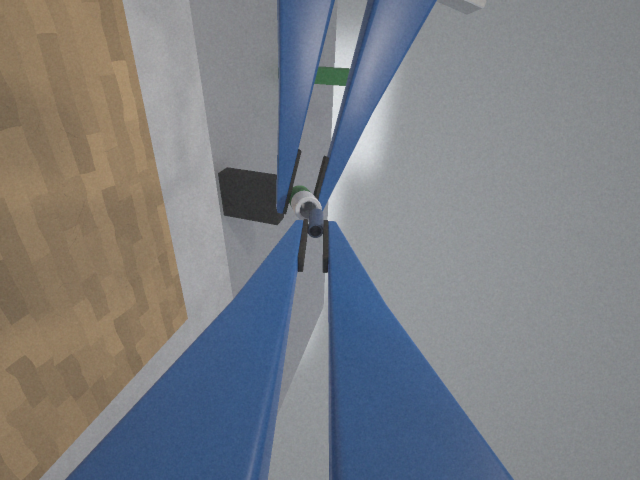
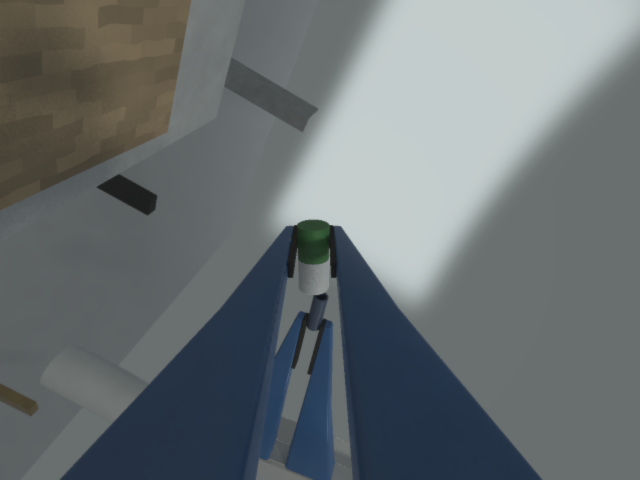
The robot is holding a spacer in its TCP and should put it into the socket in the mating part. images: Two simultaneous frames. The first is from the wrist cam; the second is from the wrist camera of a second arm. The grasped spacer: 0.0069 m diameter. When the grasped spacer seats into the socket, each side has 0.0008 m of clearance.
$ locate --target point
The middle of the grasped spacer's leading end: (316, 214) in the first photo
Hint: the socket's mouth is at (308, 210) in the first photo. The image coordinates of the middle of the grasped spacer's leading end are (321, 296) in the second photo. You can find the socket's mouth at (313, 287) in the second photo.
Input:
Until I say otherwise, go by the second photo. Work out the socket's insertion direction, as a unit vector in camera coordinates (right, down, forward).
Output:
[0.00, -0.92, -0.40]
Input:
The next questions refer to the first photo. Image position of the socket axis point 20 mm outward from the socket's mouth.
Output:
(316, 222)
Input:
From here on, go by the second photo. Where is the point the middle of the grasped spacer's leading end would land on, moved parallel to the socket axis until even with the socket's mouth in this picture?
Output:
(321, 287)
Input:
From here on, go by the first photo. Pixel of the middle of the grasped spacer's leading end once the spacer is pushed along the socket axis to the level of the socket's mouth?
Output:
(314, 212)
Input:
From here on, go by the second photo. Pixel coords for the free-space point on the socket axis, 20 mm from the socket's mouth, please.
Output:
(314, 324)
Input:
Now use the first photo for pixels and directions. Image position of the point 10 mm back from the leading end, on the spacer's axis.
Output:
(316, 222)
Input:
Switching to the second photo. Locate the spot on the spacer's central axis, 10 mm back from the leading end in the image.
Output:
(316, 312)
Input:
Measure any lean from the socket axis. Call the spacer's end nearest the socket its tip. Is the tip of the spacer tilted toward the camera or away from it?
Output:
toward
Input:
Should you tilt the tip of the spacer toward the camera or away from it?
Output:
away
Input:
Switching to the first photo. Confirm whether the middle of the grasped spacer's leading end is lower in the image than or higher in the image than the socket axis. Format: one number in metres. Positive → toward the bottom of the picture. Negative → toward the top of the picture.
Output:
+0.0012
